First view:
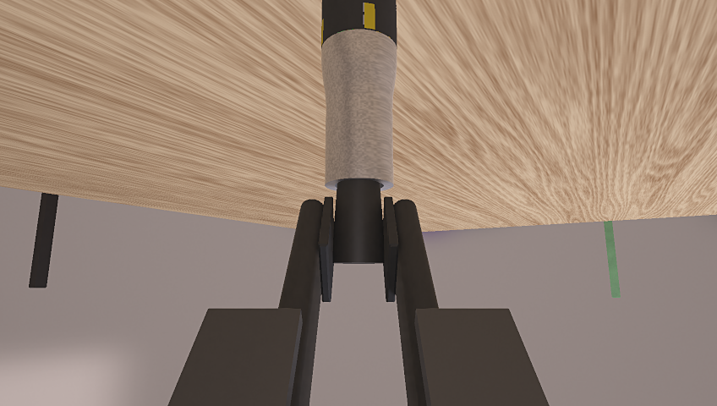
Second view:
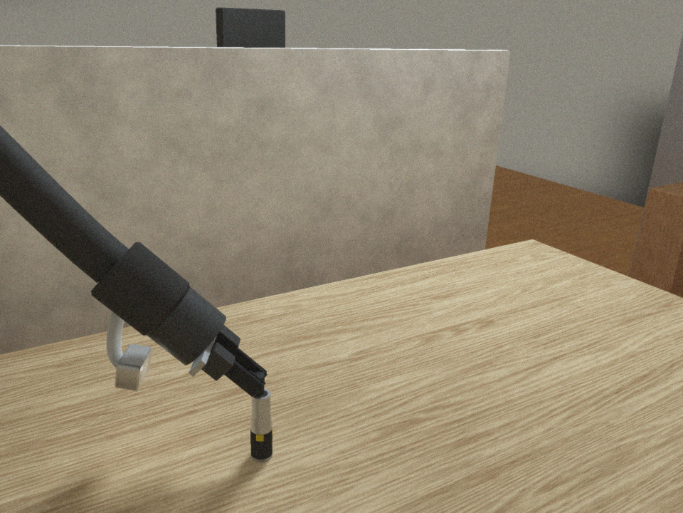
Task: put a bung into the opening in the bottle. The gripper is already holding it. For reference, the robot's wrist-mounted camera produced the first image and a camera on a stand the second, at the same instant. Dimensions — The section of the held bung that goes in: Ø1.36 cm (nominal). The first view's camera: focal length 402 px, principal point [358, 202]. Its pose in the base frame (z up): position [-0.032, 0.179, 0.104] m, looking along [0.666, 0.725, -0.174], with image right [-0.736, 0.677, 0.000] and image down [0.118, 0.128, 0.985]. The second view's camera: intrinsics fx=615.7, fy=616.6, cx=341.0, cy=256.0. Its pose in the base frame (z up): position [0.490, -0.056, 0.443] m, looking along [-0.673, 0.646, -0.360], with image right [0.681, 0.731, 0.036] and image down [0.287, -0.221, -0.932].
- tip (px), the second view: [258, 393]
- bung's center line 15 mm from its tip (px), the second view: [257, 381]
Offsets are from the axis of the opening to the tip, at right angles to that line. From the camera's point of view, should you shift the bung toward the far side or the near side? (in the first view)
The far side
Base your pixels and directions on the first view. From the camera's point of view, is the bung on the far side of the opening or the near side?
The near side
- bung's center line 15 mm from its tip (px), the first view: [358, 237]
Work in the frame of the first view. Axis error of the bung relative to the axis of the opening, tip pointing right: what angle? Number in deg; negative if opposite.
0
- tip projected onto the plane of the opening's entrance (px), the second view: [258, 393]
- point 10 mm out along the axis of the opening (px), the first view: [359, 220]
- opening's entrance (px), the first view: [359, 185]
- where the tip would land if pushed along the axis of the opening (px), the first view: [358, 183]
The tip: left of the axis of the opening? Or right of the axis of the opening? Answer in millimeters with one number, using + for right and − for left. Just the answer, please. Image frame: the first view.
-0.2
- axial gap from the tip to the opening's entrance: 0.2 mm
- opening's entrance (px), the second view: [260, 393]
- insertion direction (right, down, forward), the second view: [-0.04, 0.93, 0.36]
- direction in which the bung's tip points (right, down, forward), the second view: [-0.04, 0.93, 0.36]
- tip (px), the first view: [358, 184]
